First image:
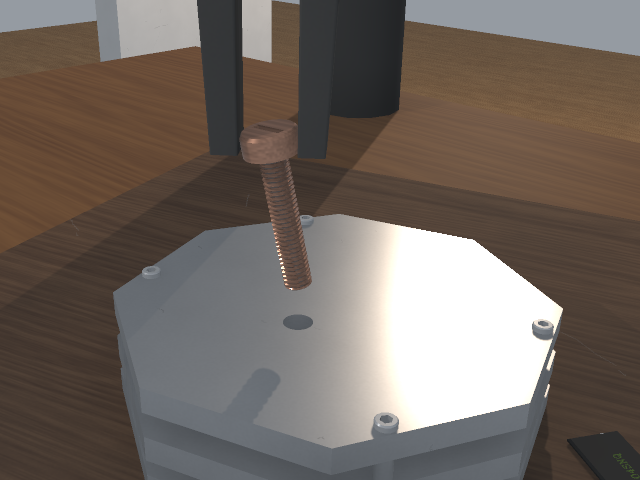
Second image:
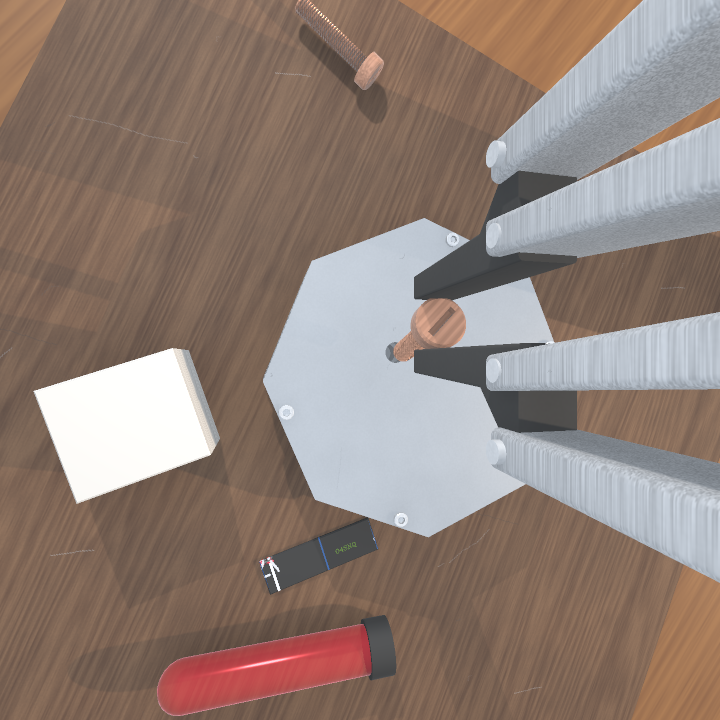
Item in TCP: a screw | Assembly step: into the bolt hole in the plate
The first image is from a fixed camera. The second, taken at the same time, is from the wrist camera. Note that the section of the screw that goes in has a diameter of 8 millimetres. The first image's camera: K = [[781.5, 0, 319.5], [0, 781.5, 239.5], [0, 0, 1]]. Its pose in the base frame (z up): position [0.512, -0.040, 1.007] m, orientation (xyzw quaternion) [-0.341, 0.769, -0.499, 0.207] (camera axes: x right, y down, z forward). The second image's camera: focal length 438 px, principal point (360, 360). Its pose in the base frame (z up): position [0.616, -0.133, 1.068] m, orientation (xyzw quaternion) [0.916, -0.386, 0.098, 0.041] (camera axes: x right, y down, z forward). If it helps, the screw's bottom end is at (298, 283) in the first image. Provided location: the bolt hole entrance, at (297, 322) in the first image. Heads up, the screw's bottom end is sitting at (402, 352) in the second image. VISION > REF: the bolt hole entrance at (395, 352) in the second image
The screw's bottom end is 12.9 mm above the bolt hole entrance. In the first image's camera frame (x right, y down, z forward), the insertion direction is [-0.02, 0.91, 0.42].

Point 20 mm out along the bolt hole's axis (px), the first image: (298, 258)
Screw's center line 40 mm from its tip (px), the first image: (271, 149)
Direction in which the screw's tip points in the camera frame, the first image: [0.16, 0.88, 0.45]
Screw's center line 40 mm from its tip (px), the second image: (435, 326)
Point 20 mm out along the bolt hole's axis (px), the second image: (411, 351)
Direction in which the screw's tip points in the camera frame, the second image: [-0.15, 0.18, 0.97]
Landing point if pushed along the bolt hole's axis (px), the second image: (393, 352)
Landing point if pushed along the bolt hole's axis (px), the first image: (297, 323)
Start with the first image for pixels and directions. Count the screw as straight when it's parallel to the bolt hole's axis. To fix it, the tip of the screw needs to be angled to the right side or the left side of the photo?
It needs to be angled to the left side.
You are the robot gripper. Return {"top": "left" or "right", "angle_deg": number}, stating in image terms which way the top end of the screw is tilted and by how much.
{"top": "left", "angle_deg": 10}
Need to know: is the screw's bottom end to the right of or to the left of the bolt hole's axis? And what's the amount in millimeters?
0 mm
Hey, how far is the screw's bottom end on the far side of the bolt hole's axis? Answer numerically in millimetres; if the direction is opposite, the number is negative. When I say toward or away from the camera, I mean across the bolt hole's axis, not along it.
-1
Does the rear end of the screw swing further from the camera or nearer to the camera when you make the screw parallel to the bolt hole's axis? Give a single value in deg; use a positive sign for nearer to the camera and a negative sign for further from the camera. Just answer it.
-3
